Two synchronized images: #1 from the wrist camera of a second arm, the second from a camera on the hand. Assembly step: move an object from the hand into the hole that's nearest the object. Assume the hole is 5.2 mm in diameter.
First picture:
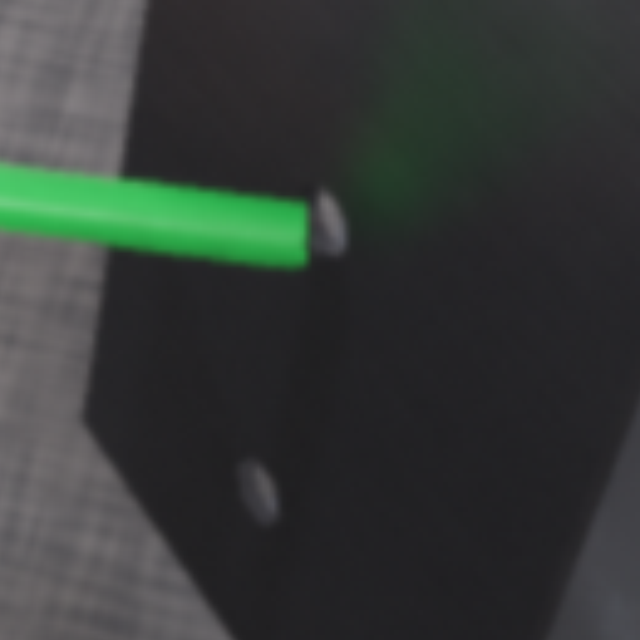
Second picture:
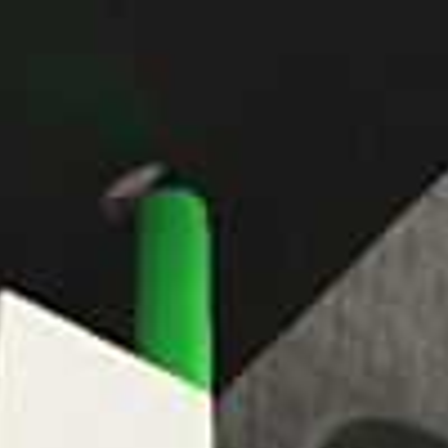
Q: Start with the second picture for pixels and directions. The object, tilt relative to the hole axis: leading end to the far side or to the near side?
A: far side
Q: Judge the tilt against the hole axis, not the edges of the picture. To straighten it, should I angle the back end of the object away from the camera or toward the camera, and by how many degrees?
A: Away from the camera, 28 degrees
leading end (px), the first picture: [303, 237]
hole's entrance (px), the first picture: [321, 223]
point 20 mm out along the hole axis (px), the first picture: [90, 302]
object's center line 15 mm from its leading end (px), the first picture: [103, 210]
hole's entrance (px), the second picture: [140, 193]
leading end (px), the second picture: [173, 214]
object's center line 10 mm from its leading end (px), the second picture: [173, 305]
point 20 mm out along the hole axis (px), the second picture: [267, 422]
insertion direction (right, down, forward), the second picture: [-0.43, -0.80, 0.42]
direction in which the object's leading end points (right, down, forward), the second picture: [0.00, -0.66, 0.75]
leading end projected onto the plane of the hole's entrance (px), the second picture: [157, 187]
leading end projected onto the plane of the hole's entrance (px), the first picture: [331, 227]
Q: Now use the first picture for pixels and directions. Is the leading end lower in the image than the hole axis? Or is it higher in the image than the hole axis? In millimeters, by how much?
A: 0.5 mm lower
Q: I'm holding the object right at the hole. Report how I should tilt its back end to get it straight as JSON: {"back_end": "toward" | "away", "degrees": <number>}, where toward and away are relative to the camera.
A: {"back_end": "toward", "degrees": 20}
